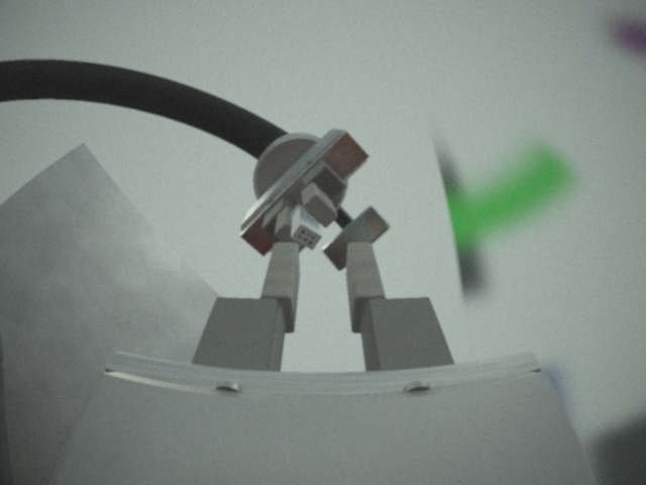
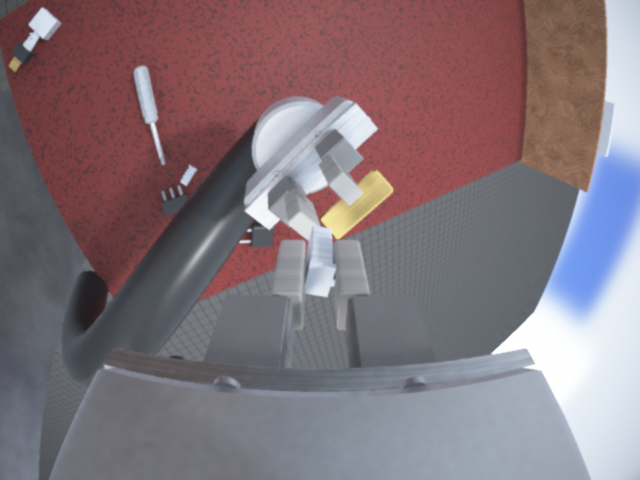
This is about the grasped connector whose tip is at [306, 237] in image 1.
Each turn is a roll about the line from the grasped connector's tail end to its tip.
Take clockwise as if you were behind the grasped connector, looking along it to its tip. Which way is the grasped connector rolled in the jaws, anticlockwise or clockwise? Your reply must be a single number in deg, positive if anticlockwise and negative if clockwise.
-12
